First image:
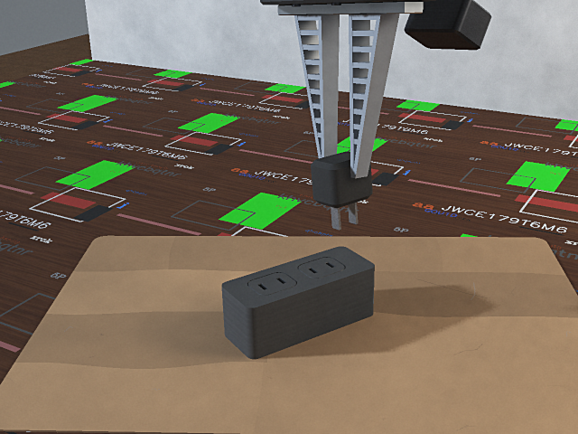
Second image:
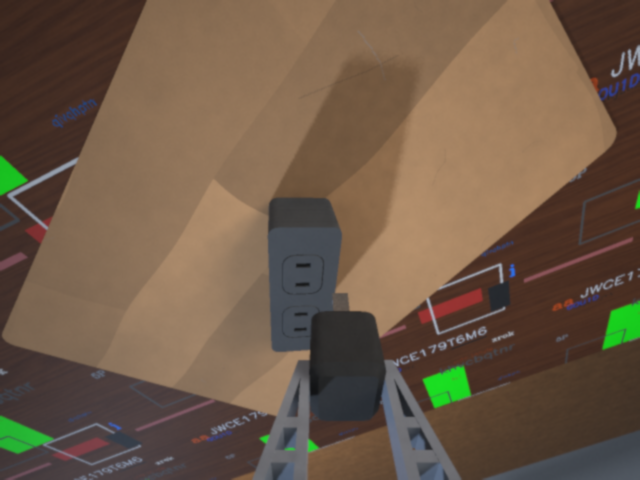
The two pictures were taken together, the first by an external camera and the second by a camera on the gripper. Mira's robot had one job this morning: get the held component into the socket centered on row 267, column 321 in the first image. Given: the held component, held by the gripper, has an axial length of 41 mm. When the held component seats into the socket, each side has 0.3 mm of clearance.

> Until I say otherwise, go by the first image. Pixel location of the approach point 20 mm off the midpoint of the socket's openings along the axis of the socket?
[321, 237]
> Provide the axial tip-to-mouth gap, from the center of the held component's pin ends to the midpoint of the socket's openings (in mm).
29.8
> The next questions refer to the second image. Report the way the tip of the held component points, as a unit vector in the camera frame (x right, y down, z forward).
[0.00, -0.53, 0.85]
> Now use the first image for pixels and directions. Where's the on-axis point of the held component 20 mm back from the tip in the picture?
[342, 193]
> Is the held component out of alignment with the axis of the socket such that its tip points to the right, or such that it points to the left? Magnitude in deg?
4 degrees right
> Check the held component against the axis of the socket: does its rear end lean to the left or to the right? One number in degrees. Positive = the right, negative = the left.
-4
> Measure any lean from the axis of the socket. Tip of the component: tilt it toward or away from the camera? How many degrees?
Away, 6°
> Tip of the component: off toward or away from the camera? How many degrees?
Toward, 6°
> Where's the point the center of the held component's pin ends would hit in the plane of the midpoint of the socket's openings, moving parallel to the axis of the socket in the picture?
[344, 272]
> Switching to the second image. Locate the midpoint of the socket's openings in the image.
[303, 275]
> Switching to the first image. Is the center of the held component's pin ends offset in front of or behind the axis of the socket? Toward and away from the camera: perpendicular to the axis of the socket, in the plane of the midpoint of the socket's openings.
in front
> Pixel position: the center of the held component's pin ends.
[345, 226]
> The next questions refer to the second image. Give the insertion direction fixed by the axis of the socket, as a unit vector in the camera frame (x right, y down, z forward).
[-0.13, -0.54, 0.83]
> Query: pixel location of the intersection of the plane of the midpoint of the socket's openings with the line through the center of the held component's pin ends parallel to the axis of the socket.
[328, 262]
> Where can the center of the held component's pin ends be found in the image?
[339, 304]
